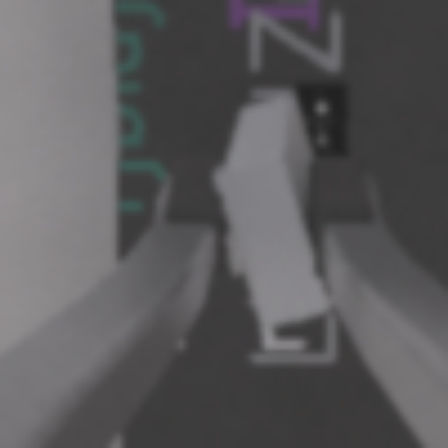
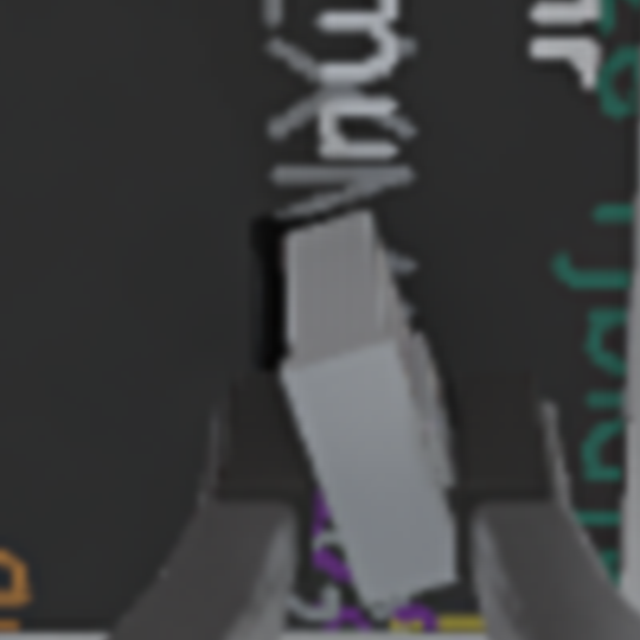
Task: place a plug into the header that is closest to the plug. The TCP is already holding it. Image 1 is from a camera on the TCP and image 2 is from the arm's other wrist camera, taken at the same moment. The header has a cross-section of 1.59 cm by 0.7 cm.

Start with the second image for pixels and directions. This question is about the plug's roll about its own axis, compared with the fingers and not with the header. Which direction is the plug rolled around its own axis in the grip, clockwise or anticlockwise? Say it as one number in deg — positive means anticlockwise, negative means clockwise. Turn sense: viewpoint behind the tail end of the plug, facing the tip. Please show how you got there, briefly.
Across its tip, its midline runs from [314, 328] to [399, 301]
Square in the fingers, that would run from [312, 315] to [401, 314]
So it's rolled about 17° anticlockwise
=> 17
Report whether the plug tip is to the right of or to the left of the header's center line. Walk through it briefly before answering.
Tip at [357, 314], header at [298, 313]
Gap along the axis ≈ 3.2 mm
Pushed straight in, it lands at [357, 300]
Its miss has a component of 58.5 px to the right
Scale that way ≈ 13.09 px/mm
Offset = 58.5 / 13.09 = 4.5 mm
=> right
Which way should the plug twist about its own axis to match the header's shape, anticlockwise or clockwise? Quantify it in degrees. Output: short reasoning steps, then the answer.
Across its tip, its midline runs from [314, 328] to [399, 301]
Matched to the header, that would run from [312, 315] to [401, 314]
So it's rolled about 17° anticlockwise
=> clockwise, 17°
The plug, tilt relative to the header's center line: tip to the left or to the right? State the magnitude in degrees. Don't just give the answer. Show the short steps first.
Tip at [357, 314]
20 mm back along its center line: [370, 419]
If it were straight, that would be at [354, 421]
The difference has a component of 16.6 px to the right
At about 14.98 px/mm, that's 16.6 / 14.98 = 1.1 mm
Its tail end leans asin(1.1 / 20) = 3° that way, so its tip points to the left
=> left, 3°
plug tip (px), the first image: [285, 160]
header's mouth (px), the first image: [322, 144]
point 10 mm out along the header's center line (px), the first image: [325, 167]
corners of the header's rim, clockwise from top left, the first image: [294, 81], [351, 82], [349, 205], [293, 205]
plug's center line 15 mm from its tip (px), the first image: [279, 199]
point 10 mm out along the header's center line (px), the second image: [293, 363]
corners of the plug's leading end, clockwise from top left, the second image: [282, 234], [368, 207], [429, 392], [346, 418]
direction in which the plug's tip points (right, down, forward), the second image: [-0.06, -0.35, 0.93]
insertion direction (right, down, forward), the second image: [0.00, -0.36, 0.93]
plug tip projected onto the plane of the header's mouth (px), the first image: [285, 152]
